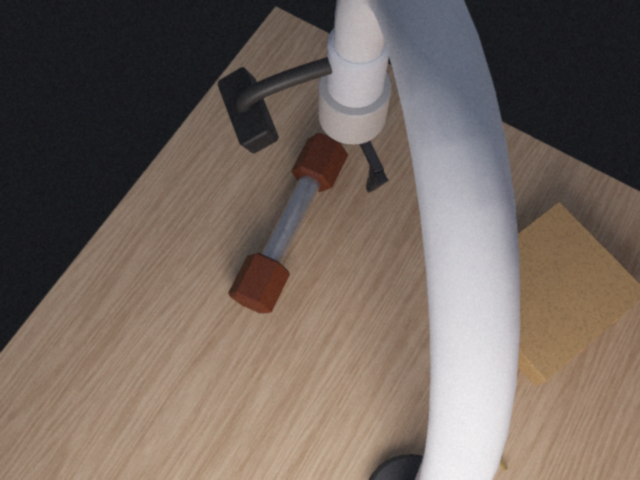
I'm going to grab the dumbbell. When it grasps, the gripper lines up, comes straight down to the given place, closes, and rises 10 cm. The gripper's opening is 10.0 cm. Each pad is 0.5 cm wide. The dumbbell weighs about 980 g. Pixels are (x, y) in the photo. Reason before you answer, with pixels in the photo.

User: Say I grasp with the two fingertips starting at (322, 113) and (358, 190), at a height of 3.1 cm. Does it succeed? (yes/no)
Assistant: Way in: clear.
The fingers overlap it by 1.1 cm from their tips.
They meet a corner or a slope.
That's too steep for friction to hold.
Answer: no
